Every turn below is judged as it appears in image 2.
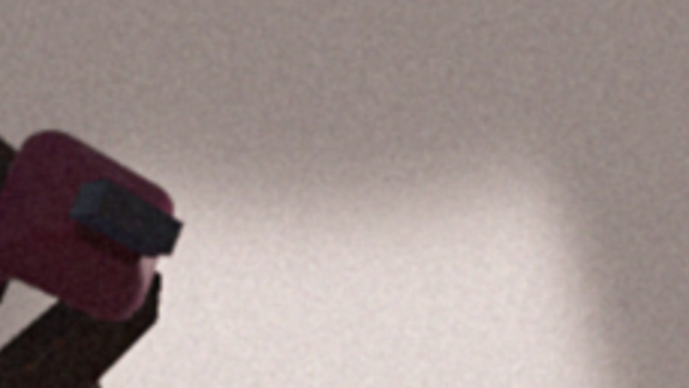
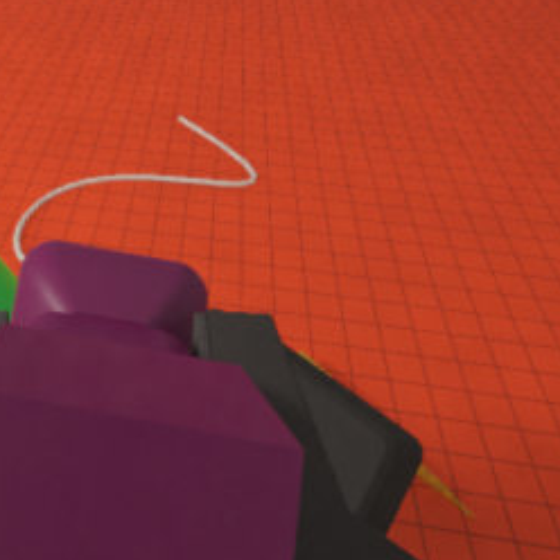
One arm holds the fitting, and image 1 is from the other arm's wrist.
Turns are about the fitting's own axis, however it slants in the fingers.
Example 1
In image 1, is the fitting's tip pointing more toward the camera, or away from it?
toward
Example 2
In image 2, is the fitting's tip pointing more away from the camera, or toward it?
away
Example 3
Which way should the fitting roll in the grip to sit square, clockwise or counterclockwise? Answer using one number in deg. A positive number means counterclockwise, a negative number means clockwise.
+9
